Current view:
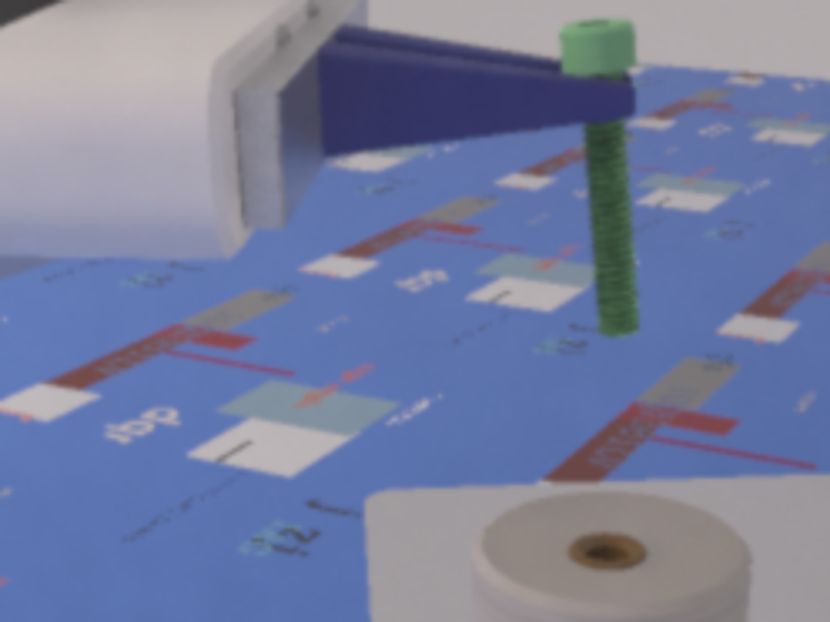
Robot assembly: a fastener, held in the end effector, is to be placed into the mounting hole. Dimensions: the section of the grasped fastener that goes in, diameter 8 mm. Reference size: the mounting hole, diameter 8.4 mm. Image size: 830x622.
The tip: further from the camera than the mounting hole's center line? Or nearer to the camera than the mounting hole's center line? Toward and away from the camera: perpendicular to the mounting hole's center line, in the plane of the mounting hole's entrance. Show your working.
Tip at (619, 331), mounting hole at (607, 548)
Gap along the axis ≈ 42.0 mm
Pushed straight in, it lands at (611, 543)
Its miss has a component of 5.2 px further from the camera
Scale that way ≈ 2.25 px/mm
Offset = 5.2 / 2.25 = 2.3 mm
So: Further
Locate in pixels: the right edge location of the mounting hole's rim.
(629, 549)
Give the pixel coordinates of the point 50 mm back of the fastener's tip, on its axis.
(597, 37)
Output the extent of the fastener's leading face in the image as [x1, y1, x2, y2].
[597, 324, 640, 338]
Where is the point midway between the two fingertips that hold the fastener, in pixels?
(633, 93)
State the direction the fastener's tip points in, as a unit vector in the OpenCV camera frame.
[0.09, 0.88, 0.46]
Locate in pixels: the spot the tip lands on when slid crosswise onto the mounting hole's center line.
(615, 335)
